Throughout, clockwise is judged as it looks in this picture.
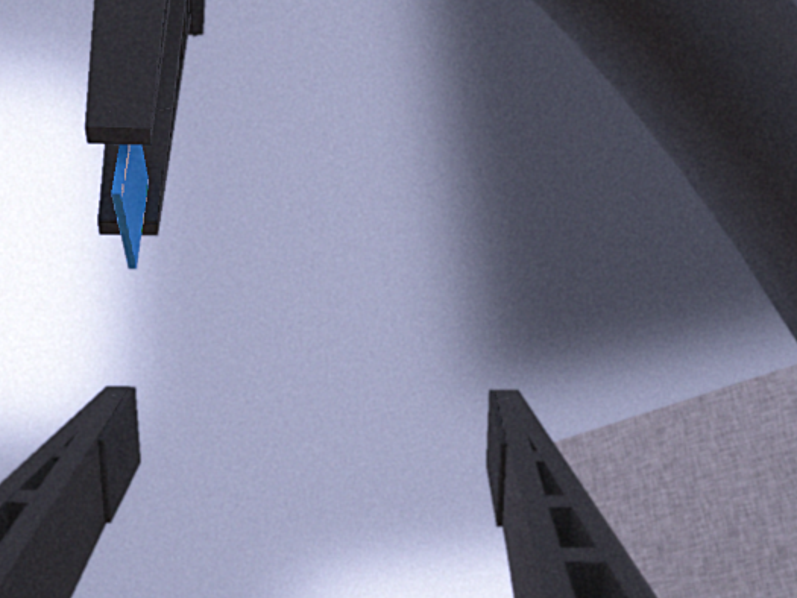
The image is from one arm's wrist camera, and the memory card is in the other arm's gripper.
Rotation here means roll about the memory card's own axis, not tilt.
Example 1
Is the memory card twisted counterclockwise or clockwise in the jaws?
Counterclockwise
